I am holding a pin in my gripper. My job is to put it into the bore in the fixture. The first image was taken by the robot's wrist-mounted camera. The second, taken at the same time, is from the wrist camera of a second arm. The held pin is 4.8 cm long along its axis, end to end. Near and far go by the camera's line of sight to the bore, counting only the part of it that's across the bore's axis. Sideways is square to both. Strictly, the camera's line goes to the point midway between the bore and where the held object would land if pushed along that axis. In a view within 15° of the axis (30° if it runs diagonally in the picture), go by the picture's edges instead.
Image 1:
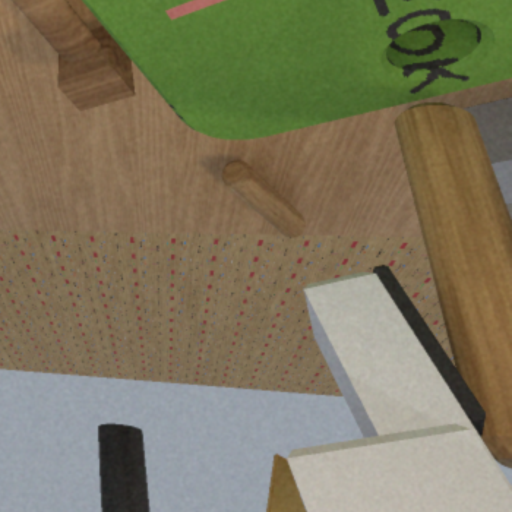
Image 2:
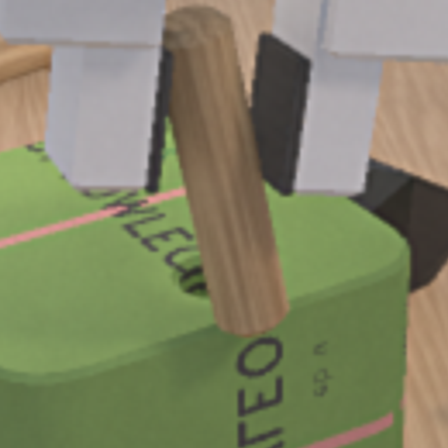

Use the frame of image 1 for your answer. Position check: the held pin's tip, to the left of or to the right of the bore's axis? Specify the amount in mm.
Left, 5.0 mm
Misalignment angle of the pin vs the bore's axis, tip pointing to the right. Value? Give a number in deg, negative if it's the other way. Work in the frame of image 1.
9
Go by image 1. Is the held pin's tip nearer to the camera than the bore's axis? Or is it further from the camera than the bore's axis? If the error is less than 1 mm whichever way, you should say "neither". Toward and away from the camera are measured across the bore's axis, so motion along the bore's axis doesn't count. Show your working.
Image 1: tip at (431, 114), bore at (435, 51)
Image 2: tip at (253, 322), bore at (218, 274)
Let g be the gap along the axis, d the offset away from image 1's camera, and s the offset to the right in image 1
s ≈ -5.0 mm
In image 1 it looks 9.4 mm out along the axis: 0.82 g + 0.57 d + 0.02 s = 9.4
In image 2 it looks -7.0 mm out along the axis: 0.87 g - 0.4 d + 0.28 s = -7.0
Solving: g = 0.7 mm, d = 15.6 mm
Final answer: Further
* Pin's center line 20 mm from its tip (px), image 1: (466, 229)
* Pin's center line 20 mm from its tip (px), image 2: (228, 204)
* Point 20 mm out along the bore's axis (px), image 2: (215, 155)
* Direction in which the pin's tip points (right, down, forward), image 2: [0.21, 0.81, 0.54]
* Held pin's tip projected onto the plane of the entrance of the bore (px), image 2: (253, 326)
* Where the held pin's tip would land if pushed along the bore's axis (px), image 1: (428, 110)
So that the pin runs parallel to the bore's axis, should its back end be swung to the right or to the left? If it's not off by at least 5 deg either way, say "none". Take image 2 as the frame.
Right
